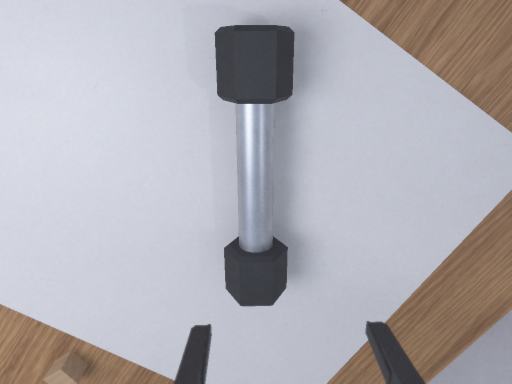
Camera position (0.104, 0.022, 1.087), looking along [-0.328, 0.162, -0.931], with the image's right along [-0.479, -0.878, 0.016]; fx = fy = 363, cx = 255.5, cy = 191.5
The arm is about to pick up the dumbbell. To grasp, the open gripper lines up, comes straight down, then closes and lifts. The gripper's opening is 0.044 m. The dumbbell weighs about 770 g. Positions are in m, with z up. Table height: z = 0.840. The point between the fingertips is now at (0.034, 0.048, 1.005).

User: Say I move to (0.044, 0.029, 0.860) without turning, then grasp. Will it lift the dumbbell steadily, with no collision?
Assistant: No.

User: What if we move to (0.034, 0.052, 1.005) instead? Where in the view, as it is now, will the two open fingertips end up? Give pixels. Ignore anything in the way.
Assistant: (201, 333) and (354, 331)

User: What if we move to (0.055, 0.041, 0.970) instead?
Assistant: (206, 208) and (331, 206)

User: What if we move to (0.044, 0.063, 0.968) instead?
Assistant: (172, 255) and (289, 253)
